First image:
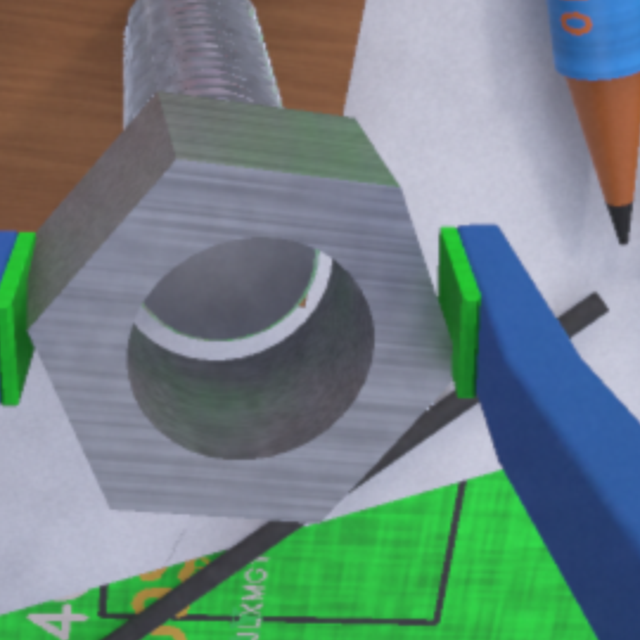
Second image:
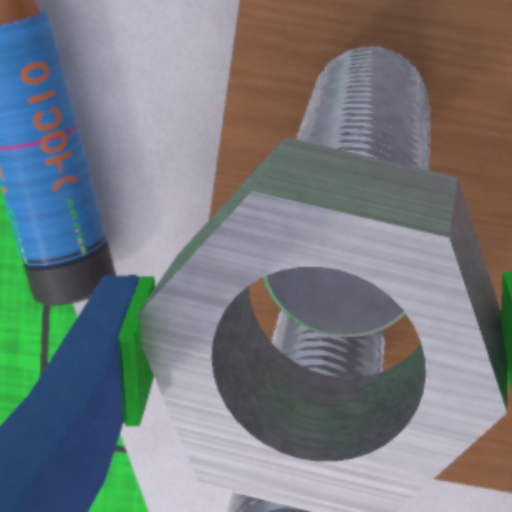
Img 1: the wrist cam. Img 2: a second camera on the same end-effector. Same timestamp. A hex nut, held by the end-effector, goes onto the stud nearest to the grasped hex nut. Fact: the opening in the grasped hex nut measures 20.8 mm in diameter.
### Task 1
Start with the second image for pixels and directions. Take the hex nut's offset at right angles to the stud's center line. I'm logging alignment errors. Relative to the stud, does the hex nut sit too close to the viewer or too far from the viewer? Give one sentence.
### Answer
It sits too far from the viewer.

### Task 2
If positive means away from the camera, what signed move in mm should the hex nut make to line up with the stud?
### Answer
-2 mm

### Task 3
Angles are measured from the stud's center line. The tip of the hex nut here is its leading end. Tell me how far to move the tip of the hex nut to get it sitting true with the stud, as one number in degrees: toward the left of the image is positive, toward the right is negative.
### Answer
4°

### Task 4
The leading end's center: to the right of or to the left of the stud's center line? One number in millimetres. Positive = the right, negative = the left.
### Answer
0

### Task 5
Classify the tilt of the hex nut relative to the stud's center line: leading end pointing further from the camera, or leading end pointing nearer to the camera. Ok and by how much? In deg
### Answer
nearer, 2°

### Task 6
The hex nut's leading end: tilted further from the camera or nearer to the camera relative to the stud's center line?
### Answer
nearer
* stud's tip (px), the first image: (223, 258)
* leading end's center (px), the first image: (224, 262)
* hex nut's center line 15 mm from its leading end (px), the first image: (248, 340)
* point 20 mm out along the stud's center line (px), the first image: (237, 368)
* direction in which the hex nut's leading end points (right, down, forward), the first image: [-0.17, -0.32, 0.93]
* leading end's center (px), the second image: (342, 291)
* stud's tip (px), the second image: (344, 260)
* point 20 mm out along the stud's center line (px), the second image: (330, 339)
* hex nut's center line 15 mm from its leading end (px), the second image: (320, 356)
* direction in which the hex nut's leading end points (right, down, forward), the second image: [0.12, -0.31, 0.94]
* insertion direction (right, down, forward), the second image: [0.05, -0.28, 0.96]
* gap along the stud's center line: 4 mm
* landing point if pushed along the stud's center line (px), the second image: (344, 276)
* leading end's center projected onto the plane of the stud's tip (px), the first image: (221, 241)
